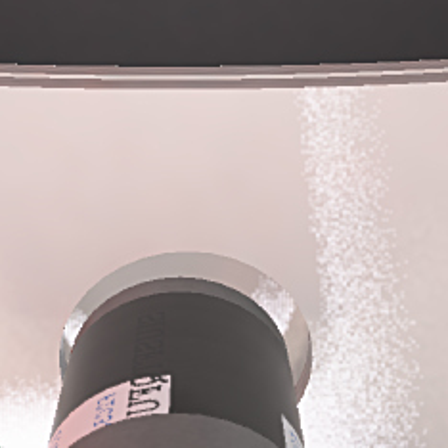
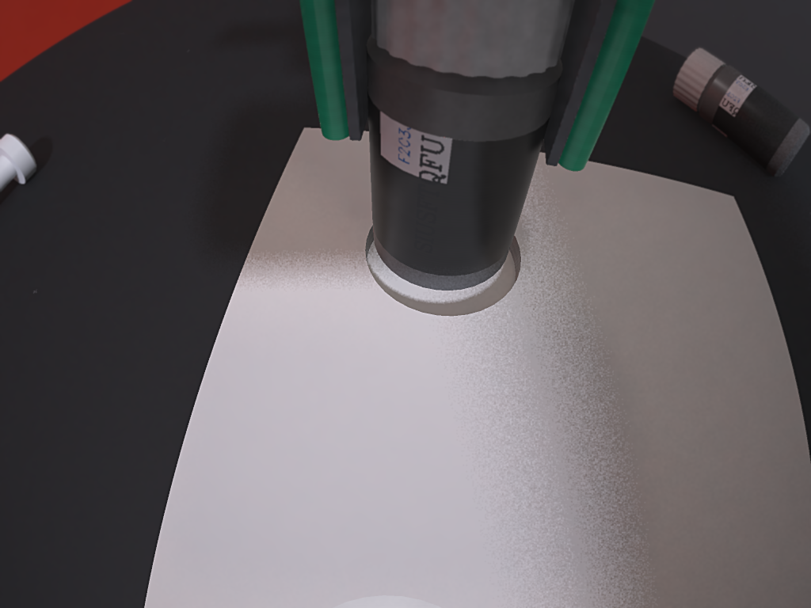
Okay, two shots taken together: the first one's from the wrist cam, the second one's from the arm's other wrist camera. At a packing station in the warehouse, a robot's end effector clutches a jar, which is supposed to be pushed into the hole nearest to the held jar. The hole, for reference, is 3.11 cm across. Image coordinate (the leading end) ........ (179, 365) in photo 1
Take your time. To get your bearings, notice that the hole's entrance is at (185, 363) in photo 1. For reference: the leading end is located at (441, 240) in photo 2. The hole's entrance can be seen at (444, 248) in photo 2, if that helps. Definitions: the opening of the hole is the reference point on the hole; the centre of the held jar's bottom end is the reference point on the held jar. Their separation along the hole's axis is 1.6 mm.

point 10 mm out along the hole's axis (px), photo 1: (185, 401)
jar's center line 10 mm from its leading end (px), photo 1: (177, 404)
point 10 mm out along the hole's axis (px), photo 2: (449, 213)
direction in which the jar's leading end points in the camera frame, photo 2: [-0.02, 0.53, 0.85]
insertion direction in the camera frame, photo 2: [-0.02, 0.53, 0.85]
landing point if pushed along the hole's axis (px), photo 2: (440, 246)
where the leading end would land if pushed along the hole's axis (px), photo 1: (179, 359)
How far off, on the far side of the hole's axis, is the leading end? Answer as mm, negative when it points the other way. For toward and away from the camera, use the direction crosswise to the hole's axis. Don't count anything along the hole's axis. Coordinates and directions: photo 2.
0.5
